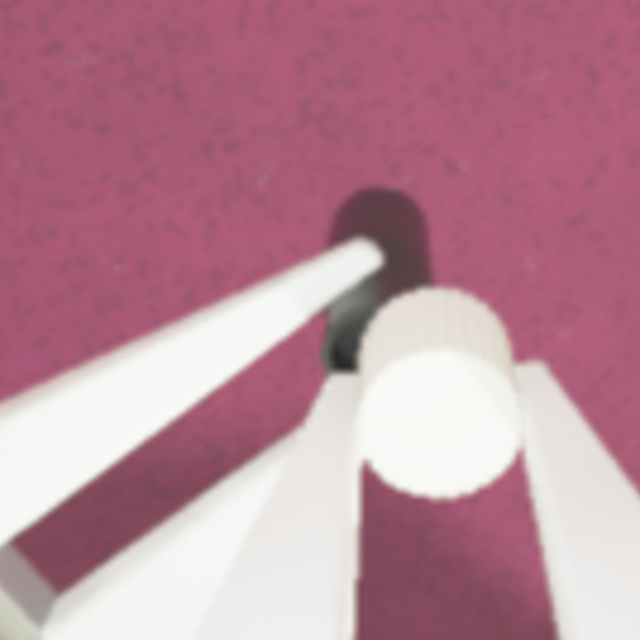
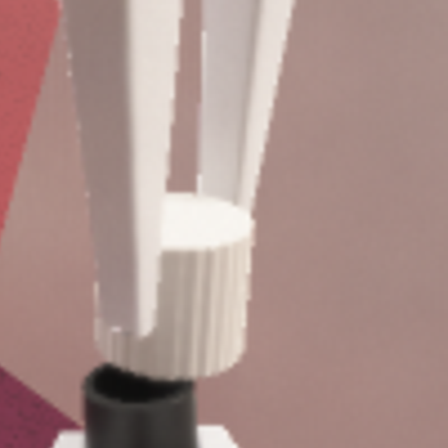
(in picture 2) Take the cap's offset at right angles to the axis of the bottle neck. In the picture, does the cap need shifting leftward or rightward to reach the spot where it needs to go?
It needs shifting leftward.

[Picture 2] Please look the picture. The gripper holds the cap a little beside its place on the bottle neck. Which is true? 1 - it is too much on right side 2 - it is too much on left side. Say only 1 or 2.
1

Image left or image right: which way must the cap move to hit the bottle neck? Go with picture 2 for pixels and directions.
Image left

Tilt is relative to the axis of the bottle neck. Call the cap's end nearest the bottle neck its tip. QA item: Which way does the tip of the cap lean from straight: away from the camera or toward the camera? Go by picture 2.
The tip leans 3° away from the camera.

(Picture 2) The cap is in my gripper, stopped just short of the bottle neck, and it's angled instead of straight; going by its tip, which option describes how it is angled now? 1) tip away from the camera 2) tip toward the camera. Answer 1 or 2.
1

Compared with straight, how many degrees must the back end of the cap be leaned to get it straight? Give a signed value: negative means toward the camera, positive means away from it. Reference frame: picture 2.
+3°

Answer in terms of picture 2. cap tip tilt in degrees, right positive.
-5

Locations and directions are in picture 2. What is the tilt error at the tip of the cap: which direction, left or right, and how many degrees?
Left, 5°

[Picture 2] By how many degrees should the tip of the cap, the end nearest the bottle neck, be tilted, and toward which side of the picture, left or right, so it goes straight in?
5° to the right

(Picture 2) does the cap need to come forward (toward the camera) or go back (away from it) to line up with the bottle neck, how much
forward, 7.3 mm

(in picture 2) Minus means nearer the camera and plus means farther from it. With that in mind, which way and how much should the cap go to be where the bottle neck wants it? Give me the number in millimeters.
-7.3 mm

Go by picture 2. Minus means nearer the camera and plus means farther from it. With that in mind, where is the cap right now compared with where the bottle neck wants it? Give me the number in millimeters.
+7.3 mm
